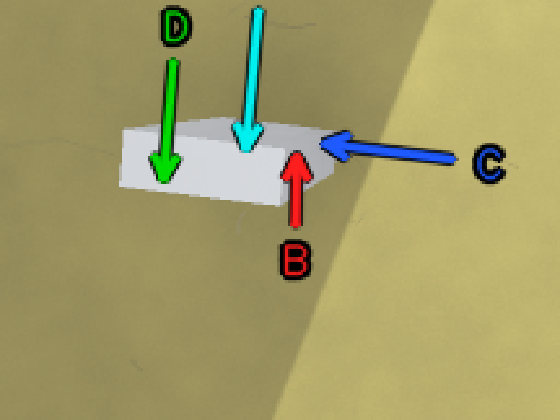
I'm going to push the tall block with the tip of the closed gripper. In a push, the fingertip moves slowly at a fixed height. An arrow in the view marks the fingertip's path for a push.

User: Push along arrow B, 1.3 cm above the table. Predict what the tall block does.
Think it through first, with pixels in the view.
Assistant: The push goes from [295, 223] to [296, 157].
In the view, it goes mostly up.
The center of mass is at [246, 154]. Projected to the push's height, it's at [268, 147].
The push's line passes right of the center of mass.
Pushing up, right of the center of mass, turns it counterclockwise.
Answer: It slides, and turns counterclockwise by about 30° (seen from above).
